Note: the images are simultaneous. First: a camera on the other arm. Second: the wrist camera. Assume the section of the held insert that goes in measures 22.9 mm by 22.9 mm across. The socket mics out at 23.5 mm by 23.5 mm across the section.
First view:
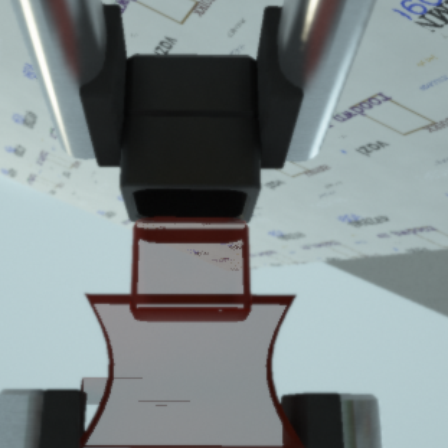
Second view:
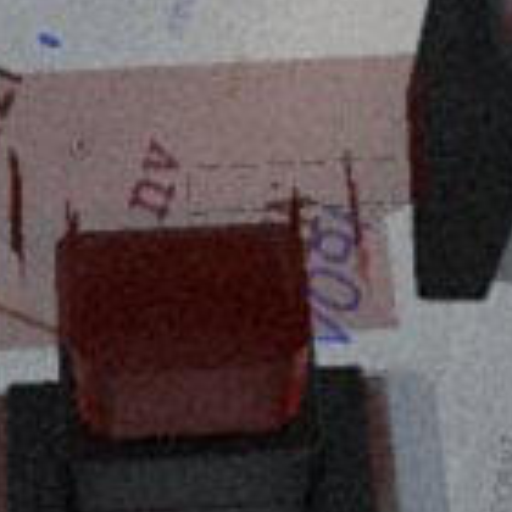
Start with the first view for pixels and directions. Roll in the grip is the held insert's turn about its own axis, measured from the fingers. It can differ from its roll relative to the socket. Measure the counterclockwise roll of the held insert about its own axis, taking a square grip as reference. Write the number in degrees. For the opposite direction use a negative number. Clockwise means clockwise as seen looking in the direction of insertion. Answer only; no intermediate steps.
5
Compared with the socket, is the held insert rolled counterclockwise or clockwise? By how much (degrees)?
0°
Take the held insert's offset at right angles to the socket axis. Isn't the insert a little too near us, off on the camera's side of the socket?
Yes
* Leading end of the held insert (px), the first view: (190, 231)
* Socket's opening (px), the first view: (190, 206)
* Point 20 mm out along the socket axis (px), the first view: (188, 302)
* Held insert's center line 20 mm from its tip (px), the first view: (190, 331)
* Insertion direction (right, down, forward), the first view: [0.01, -0.92, 0.39]
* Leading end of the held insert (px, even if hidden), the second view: (185, 336)
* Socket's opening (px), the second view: (185, 337)
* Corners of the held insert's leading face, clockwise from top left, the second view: (79, 250), (279, 239), (298, 426), (86, 438)
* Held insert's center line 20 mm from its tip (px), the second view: (186, 246)
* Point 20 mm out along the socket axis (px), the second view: (188, 251)
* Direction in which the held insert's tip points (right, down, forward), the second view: [0.00, 0.48, 0.87]
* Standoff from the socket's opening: 6.0 mm
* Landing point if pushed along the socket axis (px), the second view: (185, 359)
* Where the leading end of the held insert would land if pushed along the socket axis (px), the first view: (191, 203)
